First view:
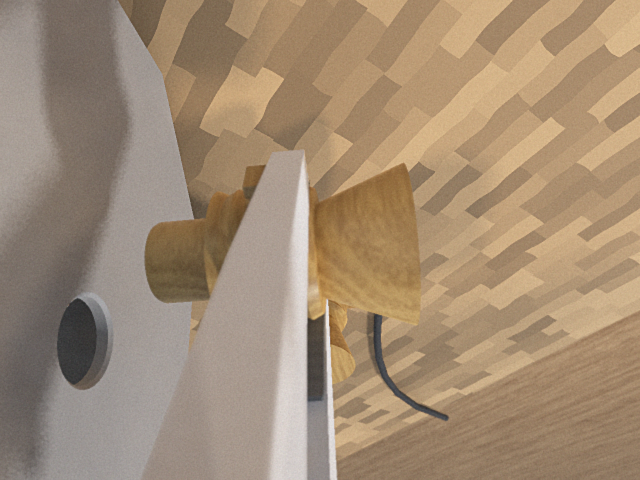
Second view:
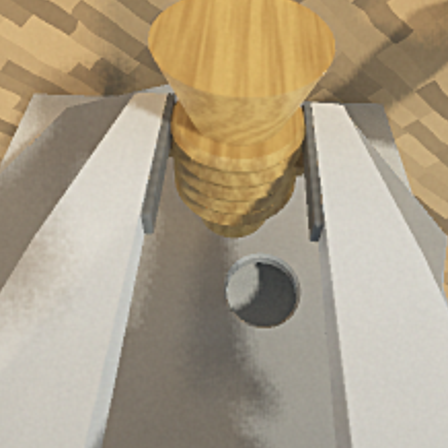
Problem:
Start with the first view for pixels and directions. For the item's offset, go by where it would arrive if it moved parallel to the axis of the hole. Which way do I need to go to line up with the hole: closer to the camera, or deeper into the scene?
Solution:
Closer to the camera.

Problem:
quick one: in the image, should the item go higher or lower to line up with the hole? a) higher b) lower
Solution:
b

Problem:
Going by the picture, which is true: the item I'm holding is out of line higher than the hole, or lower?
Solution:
higher

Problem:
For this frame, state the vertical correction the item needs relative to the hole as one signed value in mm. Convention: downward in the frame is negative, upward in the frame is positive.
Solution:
-17.0 mm
